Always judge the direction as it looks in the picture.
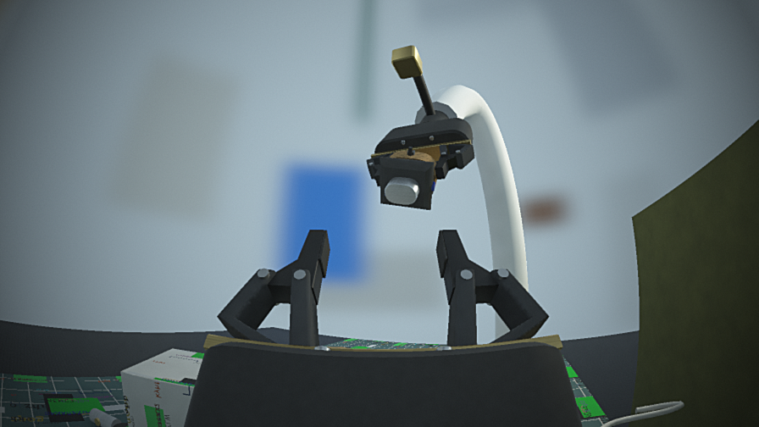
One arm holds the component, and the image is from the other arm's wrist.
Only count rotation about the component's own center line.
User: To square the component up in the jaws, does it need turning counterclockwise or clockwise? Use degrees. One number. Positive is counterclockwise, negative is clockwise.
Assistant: 14.9
